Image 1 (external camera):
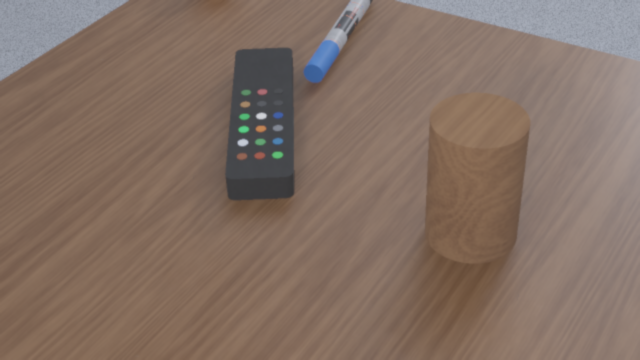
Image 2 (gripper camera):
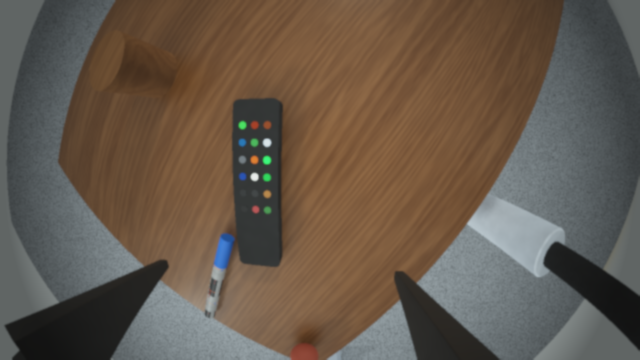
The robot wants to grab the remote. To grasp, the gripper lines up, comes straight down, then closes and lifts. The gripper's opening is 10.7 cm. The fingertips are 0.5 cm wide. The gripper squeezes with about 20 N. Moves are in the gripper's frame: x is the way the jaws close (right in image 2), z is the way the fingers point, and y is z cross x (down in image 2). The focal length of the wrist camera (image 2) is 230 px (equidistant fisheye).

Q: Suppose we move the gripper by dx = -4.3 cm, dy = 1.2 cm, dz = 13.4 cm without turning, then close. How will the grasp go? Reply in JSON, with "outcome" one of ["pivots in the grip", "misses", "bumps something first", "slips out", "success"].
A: {"outcome": "success"}

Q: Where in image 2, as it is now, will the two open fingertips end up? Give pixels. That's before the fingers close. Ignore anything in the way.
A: (211, 204) and (311, 205)

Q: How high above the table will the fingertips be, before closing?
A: 0.8 cm

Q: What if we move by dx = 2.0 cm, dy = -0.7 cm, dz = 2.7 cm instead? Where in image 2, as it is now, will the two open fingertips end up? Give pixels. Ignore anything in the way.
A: (220, 232) and (417, 232)

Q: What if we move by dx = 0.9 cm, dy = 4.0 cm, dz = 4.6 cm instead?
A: (229, 279) and (381, 282)

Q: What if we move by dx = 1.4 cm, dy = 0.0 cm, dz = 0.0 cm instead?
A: (189, 267) and (422, 272)

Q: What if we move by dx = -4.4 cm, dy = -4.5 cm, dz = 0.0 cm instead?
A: (98, 176) and (284, 172)
